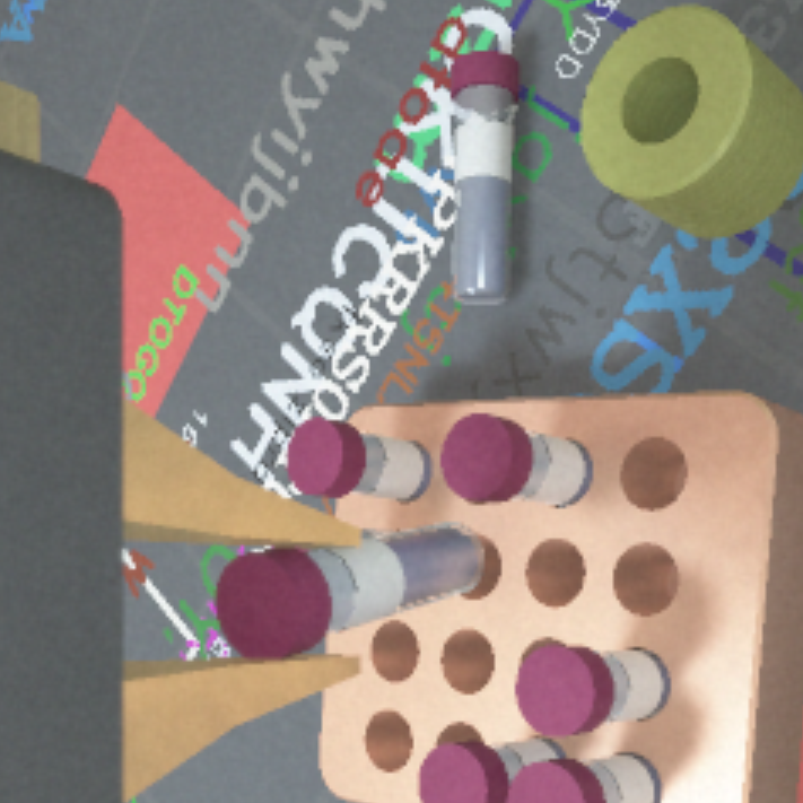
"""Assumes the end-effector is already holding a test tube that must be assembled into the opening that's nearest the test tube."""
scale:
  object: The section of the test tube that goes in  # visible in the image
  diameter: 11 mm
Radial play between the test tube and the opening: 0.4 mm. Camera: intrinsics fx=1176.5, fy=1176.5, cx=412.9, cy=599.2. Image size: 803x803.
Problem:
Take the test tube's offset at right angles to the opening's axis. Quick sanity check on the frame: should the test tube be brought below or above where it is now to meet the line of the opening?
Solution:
Below
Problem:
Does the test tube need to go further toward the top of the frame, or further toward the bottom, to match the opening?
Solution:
Further toward the bottom
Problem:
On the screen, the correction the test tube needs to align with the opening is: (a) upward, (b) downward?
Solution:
(b) downward
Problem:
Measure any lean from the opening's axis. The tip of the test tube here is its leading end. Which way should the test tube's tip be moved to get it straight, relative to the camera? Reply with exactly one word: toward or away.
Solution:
toward
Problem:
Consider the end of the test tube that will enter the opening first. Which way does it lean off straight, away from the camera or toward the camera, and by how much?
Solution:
Away from the camera, 5°
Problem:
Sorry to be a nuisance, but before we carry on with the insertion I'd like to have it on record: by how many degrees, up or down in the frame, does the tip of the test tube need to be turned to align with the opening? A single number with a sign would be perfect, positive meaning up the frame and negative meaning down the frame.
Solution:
-10°
